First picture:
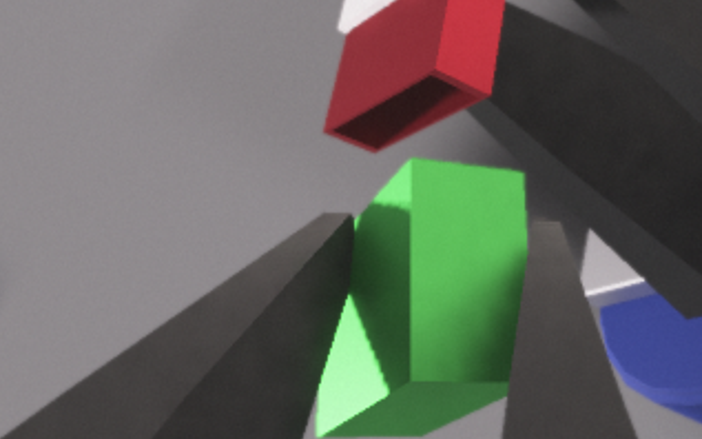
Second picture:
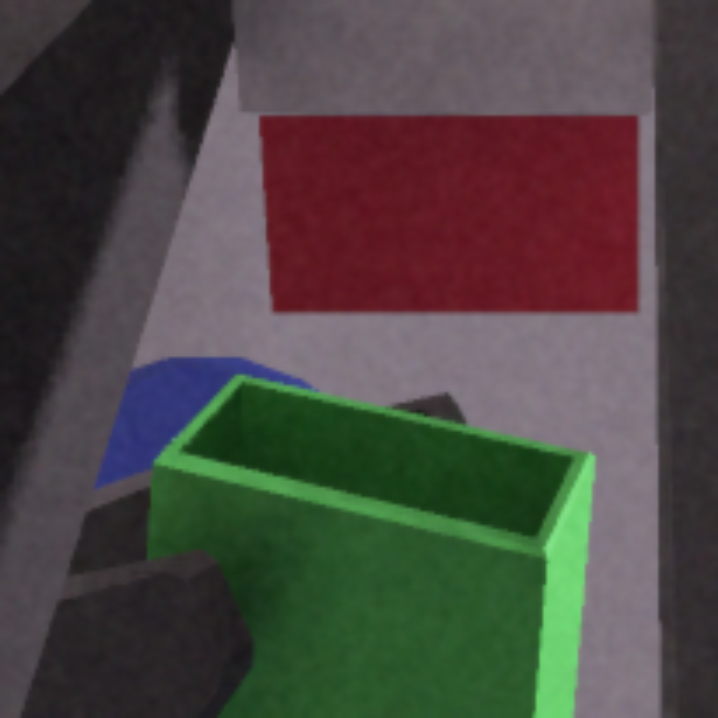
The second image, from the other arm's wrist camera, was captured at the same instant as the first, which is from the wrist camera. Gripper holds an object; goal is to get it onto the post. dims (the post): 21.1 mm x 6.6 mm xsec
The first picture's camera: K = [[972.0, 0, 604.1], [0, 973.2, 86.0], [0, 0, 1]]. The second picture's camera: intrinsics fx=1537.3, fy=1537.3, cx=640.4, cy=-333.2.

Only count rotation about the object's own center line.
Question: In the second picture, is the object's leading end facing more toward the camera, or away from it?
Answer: toward
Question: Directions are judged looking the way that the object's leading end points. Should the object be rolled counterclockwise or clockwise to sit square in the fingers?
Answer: counterclockwise
